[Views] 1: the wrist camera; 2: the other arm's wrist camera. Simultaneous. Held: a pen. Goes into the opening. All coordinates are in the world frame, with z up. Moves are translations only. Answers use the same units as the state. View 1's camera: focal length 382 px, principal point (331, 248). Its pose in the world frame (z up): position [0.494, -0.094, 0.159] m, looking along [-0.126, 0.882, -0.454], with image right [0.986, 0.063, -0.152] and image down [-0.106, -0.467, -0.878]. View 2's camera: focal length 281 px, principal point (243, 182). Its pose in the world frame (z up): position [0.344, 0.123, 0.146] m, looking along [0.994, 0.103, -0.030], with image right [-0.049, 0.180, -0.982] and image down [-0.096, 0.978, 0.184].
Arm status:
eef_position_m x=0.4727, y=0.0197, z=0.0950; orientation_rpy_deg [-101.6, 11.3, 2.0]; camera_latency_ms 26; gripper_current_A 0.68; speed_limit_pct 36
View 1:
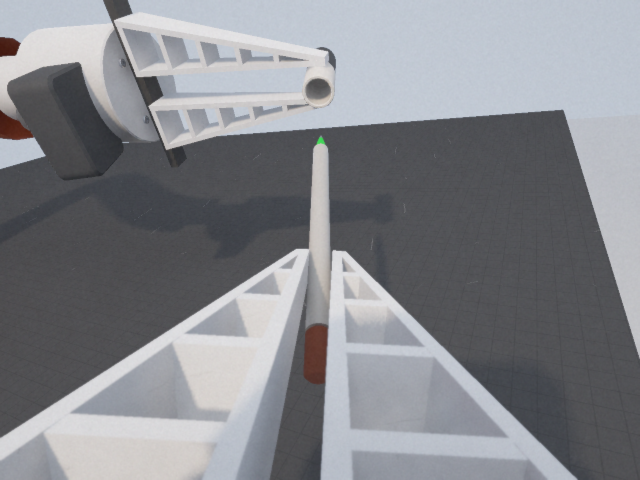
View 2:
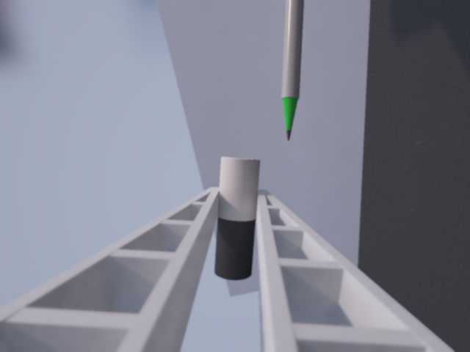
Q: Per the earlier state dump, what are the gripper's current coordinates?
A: x=0.4727, y=0.0197, z=0.0950
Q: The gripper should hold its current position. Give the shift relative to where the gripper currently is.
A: x=0.0000, y=0.0000, z=0.0000
